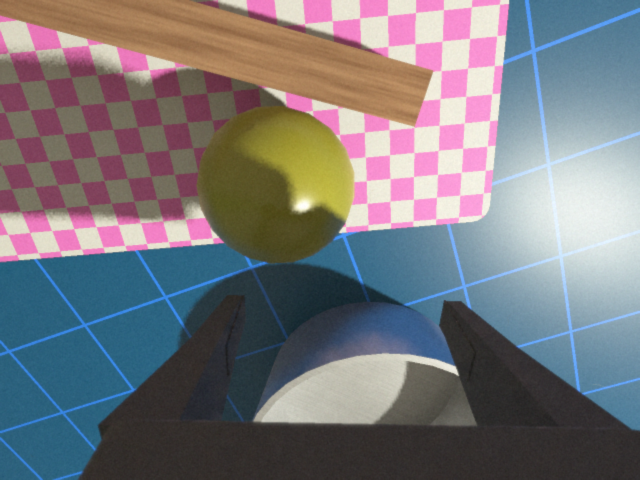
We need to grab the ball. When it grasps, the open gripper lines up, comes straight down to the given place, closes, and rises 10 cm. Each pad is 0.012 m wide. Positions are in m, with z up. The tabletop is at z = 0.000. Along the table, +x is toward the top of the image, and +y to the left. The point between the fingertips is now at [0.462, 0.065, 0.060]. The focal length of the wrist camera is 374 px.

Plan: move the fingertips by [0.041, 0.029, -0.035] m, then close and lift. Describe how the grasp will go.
It's held firmly, and lifts cleanly.

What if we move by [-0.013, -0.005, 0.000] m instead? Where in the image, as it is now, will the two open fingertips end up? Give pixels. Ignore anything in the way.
[259, 335] and [448, 339]

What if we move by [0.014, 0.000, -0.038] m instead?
[257, 236] and [420, 241]

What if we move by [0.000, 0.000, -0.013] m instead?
[250, 291] and [432, 295]

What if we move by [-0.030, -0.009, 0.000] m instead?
[272, 369] and [453, 373]
